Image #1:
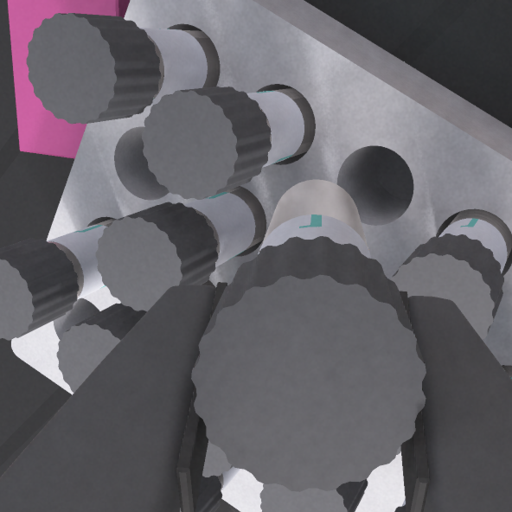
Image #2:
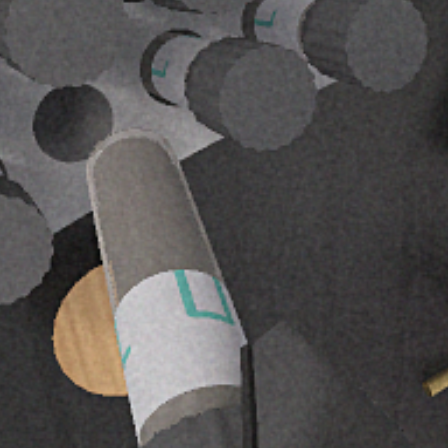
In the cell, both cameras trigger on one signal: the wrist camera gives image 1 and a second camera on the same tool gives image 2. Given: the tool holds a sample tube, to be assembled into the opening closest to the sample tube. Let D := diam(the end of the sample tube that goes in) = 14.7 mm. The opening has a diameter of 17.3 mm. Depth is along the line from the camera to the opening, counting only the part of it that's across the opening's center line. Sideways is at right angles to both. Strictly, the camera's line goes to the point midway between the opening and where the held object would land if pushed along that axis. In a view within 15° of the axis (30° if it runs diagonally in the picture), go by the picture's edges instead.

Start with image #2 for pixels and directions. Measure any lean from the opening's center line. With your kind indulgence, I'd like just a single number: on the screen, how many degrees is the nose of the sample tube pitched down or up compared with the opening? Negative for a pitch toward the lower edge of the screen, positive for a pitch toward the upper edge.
+16°
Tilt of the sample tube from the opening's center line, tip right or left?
right
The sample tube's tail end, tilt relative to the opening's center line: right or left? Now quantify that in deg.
left, 10°
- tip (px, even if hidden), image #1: (316, 222)
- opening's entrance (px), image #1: (374, 186)
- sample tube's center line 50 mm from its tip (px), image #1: (312, 304)
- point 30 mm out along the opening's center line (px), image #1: (331, 213)
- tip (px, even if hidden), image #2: (130, 165)
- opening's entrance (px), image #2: (73, 123)
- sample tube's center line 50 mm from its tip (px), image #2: (197, 399)
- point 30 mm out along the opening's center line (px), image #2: (115, 153)
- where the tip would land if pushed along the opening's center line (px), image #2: (73, 123)
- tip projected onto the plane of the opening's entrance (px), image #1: (374, 186)
